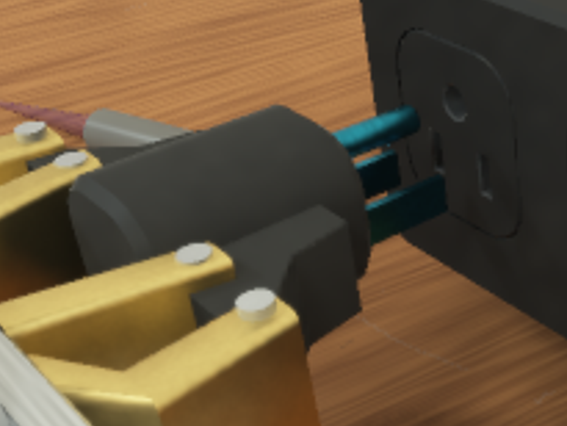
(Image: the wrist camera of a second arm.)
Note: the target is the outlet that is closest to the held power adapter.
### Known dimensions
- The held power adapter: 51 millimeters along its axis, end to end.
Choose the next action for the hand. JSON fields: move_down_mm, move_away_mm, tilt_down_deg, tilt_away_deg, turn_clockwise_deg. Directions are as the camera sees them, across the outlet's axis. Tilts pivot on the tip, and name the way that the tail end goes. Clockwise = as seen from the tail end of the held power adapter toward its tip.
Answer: {"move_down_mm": 0.2, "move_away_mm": -0.3, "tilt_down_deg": 0, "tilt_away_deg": 0, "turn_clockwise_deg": 0}
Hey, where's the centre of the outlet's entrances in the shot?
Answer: [457, 135]
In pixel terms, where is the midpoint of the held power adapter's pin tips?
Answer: [417, 151]
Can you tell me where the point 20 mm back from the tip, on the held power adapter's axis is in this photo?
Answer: [311, 195]
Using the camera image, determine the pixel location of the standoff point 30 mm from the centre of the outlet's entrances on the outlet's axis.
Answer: [299, 201]
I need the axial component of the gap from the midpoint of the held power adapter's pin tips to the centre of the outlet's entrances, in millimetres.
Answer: 7.9
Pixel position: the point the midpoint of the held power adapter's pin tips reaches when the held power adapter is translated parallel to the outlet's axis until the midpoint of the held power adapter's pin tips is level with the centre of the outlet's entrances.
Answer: [455, 135]
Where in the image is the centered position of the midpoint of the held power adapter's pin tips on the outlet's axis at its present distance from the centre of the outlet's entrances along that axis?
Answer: [418, 151]
